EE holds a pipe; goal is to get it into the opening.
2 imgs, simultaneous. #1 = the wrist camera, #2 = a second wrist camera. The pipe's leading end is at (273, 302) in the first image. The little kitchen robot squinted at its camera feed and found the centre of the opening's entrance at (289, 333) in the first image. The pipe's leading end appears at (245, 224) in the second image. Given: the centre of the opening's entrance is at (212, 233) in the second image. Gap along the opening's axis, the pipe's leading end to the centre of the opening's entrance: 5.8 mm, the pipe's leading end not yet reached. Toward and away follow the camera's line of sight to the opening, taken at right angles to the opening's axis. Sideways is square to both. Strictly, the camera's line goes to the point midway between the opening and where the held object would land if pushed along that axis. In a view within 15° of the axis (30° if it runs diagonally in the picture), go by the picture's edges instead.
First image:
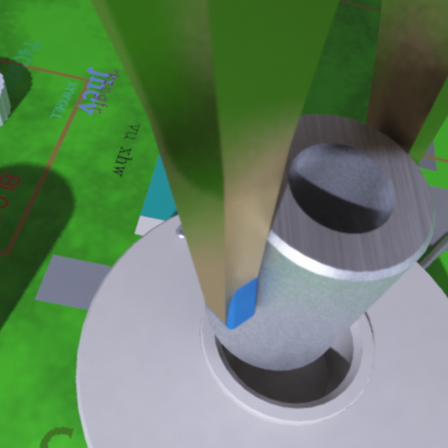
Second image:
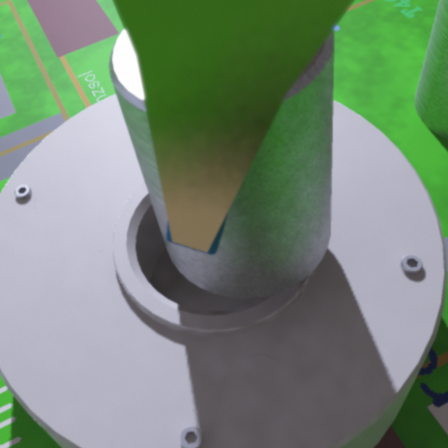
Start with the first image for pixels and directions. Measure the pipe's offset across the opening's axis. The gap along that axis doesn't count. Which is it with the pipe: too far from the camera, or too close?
Too far from the camera, 3 mm.
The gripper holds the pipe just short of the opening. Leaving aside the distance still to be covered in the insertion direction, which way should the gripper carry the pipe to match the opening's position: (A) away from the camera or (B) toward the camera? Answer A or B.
B
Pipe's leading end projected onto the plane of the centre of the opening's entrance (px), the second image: (246, 238)
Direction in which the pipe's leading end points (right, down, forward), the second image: [0.21, 0.68, 0.70]
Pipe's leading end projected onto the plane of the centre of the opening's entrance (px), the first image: (268, 312)
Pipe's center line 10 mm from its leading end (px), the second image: (241, 198)
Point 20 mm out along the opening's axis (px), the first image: (309, 298)
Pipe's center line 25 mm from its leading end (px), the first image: (298, 259)
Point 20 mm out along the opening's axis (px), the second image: (205, 184)
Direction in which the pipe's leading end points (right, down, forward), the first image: [-0.18, 0.47, 0.86]
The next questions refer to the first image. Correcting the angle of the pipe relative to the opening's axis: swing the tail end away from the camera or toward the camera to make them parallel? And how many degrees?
Away, 3 degrees
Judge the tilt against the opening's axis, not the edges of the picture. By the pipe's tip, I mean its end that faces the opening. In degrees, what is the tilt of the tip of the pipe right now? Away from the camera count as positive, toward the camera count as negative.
+3°
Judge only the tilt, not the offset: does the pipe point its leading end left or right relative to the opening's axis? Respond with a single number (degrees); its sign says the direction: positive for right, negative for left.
-3
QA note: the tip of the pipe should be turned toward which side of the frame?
Right
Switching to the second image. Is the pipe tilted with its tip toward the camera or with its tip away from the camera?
It's tilted 3° with its tip toward the camera.
